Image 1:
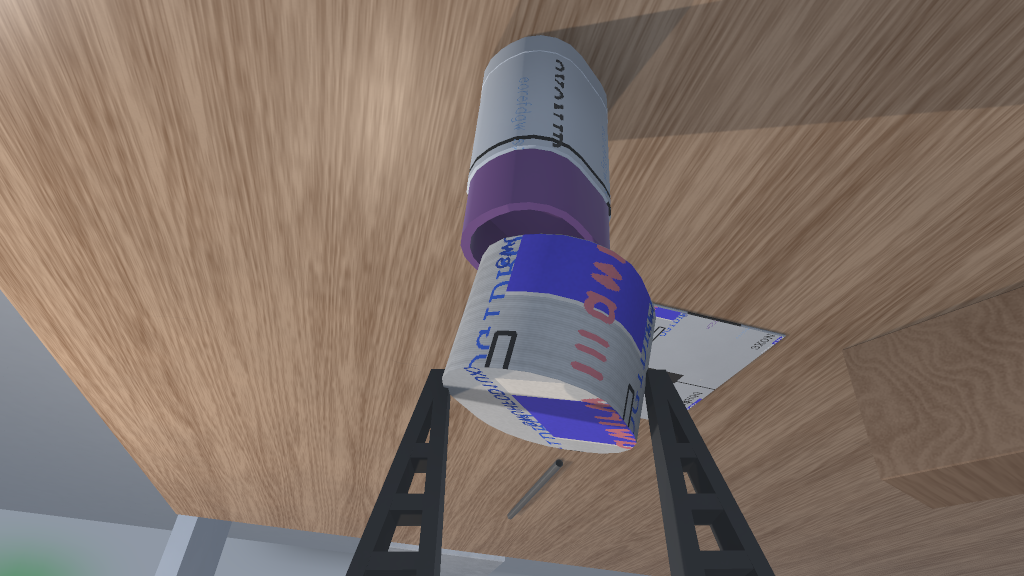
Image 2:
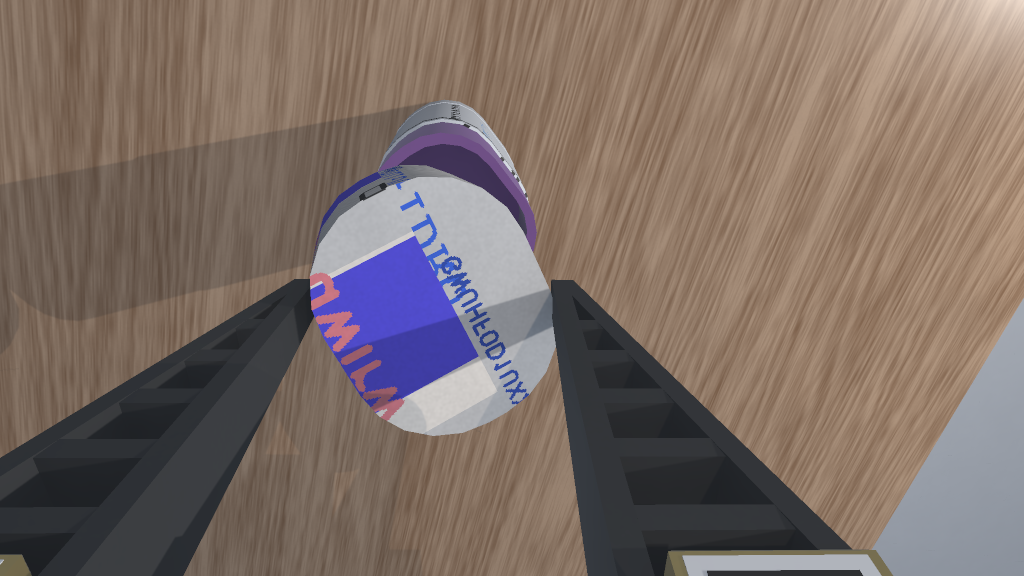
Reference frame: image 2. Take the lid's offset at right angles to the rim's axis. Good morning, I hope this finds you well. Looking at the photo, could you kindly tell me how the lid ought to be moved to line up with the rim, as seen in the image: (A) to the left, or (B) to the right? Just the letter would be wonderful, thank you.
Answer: B

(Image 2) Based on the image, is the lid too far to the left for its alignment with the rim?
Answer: Yes

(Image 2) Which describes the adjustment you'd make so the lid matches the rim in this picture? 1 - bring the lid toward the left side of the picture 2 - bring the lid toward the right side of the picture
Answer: 2

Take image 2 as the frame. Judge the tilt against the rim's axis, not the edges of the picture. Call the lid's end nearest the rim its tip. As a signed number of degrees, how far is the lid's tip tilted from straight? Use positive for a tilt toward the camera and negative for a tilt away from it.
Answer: -8°

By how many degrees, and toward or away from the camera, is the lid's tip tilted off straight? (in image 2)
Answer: 8 degrees, away from the camera.

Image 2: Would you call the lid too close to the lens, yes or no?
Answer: No

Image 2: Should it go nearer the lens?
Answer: Yes

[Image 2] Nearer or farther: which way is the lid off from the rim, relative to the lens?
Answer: Farther

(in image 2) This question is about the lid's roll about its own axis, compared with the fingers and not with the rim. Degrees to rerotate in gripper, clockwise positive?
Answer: +25°

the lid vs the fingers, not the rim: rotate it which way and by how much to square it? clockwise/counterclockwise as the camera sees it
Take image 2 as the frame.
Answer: clockwise, 25°

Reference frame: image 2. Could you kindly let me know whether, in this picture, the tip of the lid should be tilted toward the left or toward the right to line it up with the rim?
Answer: The tip should be tilted toward the right.

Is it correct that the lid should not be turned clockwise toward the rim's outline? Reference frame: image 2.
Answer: Yes

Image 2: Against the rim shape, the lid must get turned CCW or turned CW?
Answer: CCW

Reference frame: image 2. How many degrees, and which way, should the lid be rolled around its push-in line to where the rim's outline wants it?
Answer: 13° counterclockwise.
